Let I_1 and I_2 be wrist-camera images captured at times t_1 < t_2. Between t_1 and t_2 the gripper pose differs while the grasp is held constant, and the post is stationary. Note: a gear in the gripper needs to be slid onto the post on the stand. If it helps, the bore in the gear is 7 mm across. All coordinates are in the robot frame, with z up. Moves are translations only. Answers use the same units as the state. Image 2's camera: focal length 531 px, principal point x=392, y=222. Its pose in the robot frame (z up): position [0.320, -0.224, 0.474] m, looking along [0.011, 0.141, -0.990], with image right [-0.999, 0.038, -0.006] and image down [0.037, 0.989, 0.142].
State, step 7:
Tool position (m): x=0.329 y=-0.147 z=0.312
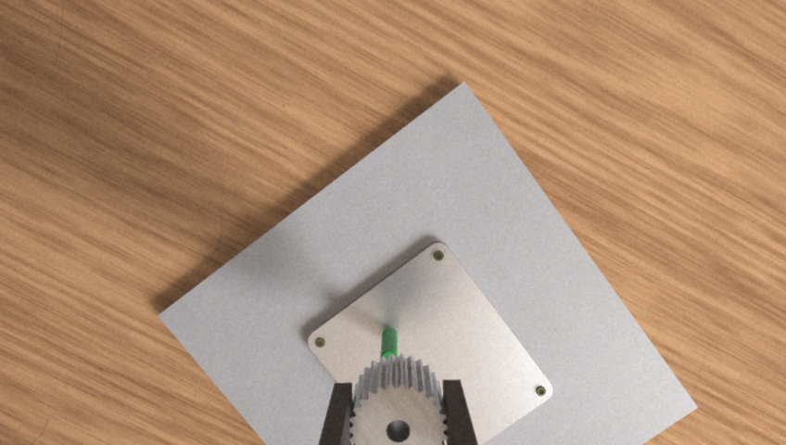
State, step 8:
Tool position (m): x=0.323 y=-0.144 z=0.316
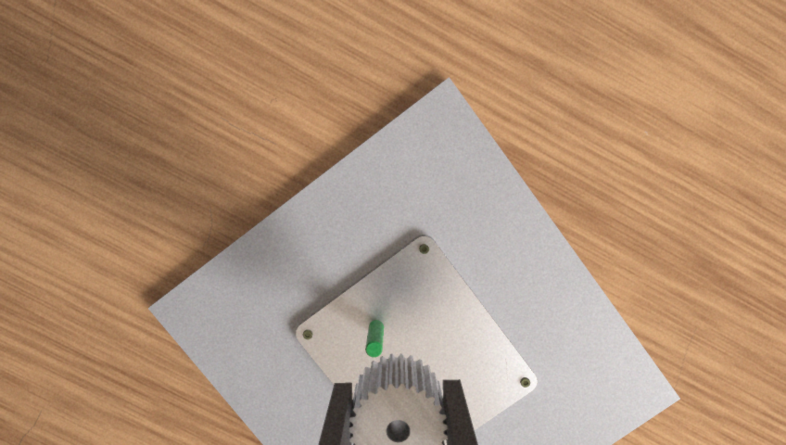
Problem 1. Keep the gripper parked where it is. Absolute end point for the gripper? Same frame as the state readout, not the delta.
x=0.323 y=-0.144 z=0.316

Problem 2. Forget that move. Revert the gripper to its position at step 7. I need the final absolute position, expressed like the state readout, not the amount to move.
x=0.329 y=-0.147 z=0.312
